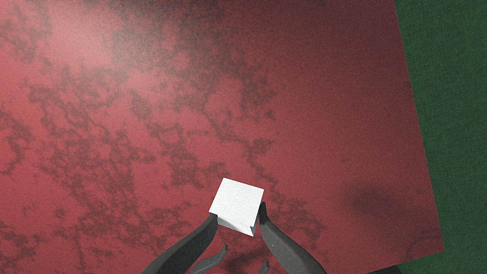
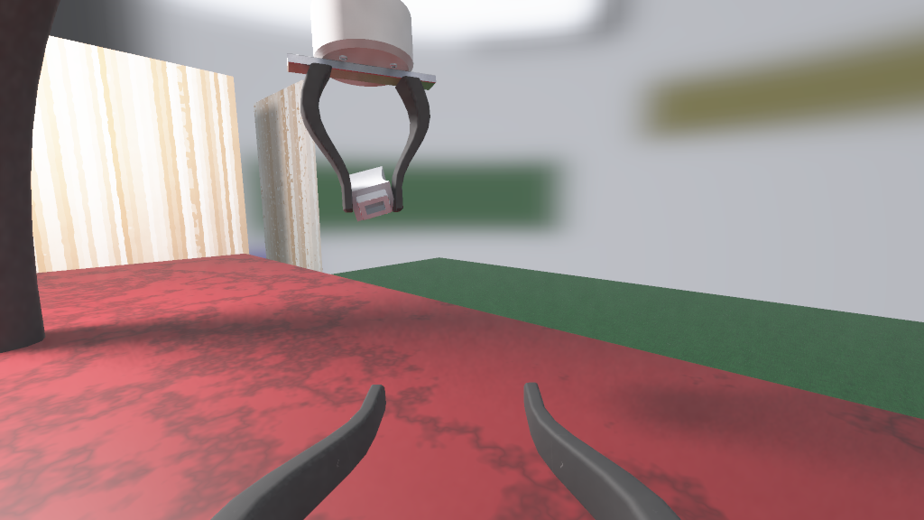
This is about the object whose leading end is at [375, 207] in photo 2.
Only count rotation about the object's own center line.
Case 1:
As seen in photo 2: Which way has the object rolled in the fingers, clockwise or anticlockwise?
anticlockwise
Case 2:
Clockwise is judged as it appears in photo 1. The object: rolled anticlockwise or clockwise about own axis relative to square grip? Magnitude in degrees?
19 deg clockwise
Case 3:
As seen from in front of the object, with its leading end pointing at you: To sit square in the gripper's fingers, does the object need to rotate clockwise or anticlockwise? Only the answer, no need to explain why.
clockwise
